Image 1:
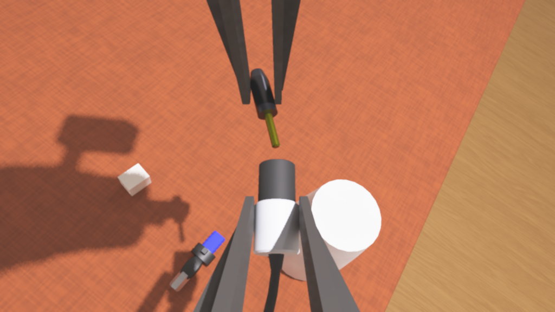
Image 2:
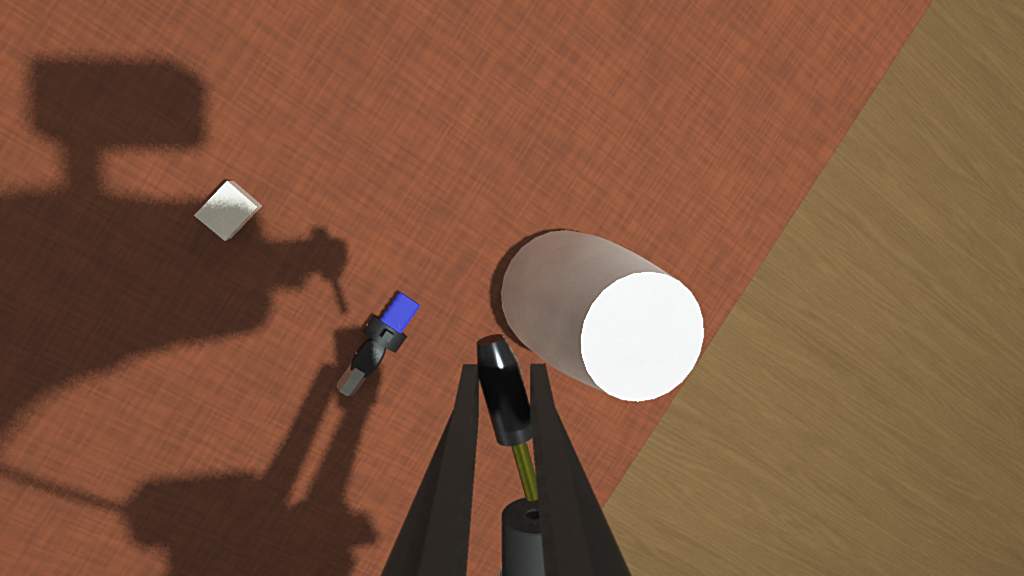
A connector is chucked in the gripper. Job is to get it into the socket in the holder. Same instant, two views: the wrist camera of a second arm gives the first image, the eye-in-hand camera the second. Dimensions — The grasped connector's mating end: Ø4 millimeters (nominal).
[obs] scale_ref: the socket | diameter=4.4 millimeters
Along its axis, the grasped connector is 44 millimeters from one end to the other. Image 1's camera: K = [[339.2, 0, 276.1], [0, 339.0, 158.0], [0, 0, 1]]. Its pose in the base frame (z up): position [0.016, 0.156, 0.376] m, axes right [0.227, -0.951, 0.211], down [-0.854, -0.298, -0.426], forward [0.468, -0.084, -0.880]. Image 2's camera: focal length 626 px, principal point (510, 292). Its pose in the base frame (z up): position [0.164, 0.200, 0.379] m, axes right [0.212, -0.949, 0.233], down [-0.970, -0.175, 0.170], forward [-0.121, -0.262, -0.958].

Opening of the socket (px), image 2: (534, 514)
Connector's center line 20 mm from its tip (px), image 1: (266, 111)
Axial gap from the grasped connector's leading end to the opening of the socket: 7.6 mm
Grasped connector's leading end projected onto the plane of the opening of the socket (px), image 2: (533, 524)
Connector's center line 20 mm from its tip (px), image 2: (514, 428)
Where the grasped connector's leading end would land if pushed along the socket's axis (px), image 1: (276, 162)
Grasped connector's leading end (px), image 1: (276, 147)
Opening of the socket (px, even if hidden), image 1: (277, 165)

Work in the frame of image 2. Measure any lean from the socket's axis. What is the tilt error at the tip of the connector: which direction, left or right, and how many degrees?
Right, 14°

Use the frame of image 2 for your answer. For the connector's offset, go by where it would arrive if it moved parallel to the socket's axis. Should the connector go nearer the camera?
No

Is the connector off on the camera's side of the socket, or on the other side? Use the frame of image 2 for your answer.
the camera's side
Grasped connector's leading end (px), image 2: (533, 498)
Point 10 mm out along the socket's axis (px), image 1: (277, 146)
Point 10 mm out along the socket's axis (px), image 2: (534, 480)
